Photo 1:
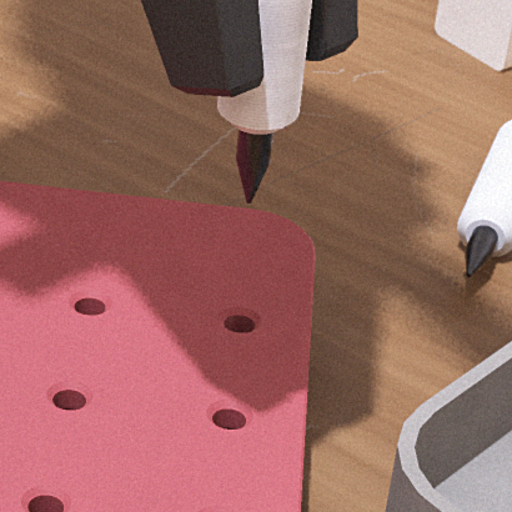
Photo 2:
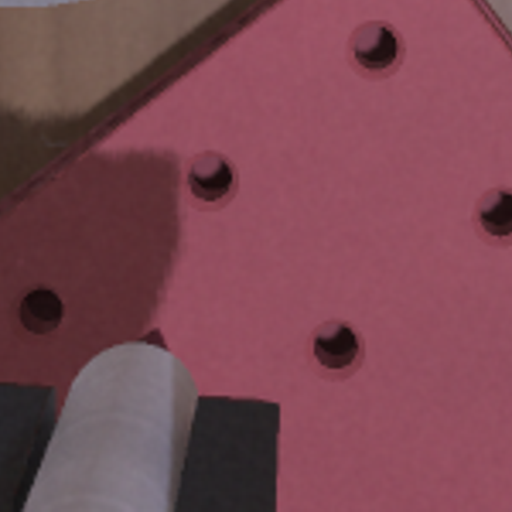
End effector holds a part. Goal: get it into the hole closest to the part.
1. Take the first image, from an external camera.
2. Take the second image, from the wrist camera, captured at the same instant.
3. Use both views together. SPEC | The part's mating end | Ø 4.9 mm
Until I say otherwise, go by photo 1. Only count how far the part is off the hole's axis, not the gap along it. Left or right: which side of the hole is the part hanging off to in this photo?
left

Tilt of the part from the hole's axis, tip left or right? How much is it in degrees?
Right, 1°

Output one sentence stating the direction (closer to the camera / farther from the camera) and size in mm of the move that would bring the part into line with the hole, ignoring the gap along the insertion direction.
Move it 1 mm closer to the camera.

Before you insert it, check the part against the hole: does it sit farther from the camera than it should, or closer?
Farther

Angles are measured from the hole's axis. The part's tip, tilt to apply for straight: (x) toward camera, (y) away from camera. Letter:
x

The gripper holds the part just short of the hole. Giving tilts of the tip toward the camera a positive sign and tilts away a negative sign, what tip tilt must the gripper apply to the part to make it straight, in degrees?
+2°
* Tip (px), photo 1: (248, 202)
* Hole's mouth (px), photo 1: (229, 414)
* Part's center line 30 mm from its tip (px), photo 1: (267, 18)
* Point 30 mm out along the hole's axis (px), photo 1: (248, 255)
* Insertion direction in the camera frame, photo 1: [-0.05, 0.82, 0.57]
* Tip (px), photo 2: (156, 332)
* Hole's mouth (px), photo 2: (209, 181)
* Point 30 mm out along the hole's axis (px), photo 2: (172, 283)
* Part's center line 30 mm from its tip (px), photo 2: (107, 499)
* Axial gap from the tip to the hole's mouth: 39 mm
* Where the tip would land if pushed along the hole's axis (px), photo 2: (206, 191)
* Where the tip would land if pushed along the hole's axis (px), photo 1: (225, 410)
